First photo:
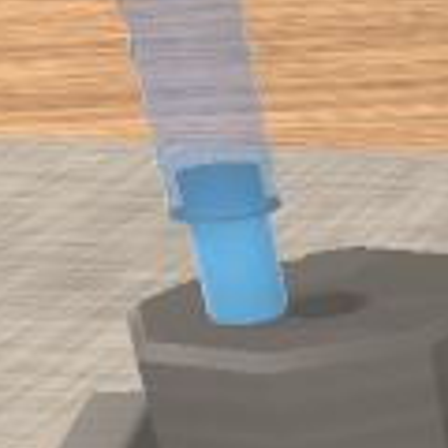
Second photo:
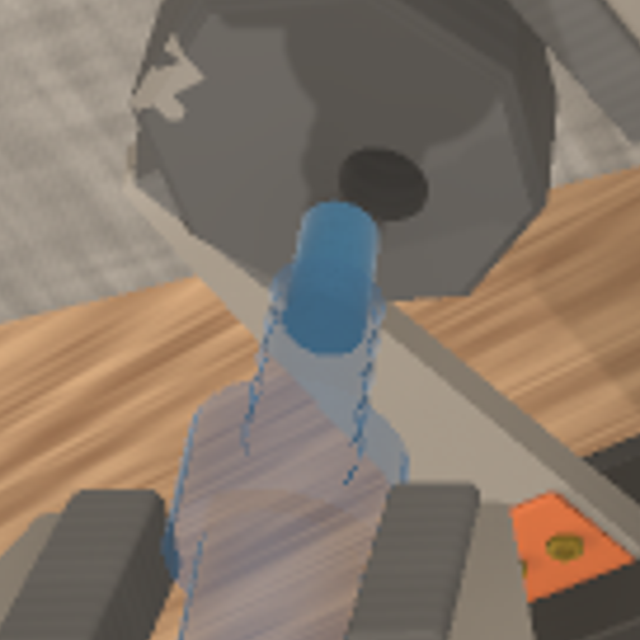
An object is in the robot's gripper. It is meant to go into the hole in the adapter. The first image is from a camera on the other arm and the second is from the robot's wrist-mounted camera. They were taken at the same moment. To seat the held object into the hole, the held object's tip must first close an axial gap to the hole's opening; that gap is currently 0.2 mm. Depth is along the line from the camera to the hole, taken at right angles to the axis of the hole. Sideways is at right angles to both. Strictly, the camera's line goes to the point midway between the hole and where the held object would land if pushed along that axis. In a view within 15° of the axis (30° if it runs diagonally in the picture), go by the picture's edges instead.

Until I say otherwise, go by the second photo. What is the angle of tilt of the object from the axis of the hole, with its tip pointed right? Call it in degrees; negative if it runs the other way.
0

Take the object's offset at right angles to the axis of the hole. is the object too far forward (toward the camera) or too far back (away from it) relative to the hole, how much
too far back, 5.6 mm

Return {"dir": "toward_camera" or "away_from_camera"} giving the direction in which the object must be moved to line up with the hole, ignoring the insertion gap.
{"dir": "toward_camera"}

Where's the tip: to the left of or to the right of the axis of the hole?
left

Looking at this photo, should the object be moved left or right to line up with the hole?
It should be moved right.
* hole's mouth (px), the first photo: (326,304)
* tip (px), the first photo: (249,312)
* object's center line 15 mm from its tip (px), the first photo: (208,130)
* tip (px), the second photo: (341,230)
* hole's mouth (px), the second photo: (383,185)
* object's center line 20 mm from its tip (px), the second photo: (311,397)
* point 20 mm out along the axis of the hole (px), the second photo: (354,350)
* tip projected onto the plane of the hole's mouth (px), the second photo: (341,229)
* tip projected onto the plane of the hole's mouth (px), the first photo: (249,314)
